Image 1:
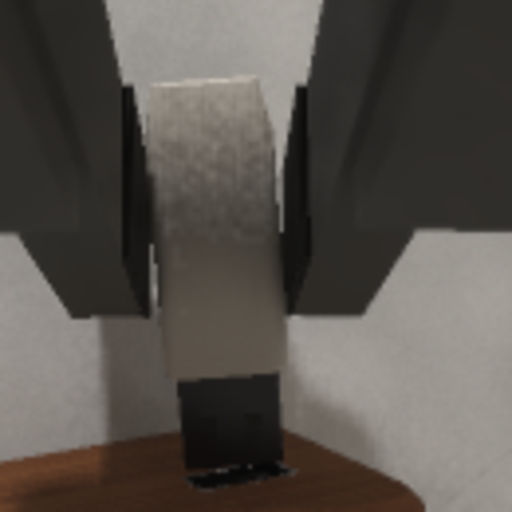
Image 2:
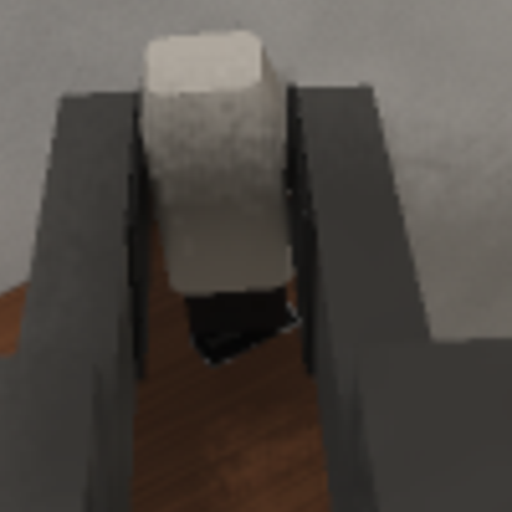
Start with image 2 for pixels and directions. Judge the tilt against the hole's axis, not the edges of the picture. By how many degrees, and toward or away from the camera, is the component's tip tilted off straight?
2 degrees, away from the camera.
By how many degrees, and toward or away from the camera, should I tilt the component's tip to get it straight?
2 degrees, toward the camera.
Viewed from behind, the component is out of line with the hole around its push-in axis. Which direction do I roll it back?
Counterclockwise
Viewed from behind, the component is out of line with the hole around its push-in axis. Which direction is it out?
Clockwise
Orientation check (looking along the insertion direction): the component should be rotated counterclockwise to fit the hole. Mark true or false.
True
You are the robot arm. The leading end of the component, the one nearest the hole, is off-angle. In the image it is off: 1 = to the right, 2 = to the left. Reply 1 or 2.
1
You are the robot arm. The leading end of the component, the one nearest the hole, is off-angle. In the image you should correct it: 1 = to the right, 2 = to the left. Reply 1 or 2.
2
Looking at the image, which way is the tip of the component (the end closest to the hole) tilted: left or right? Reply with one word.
right
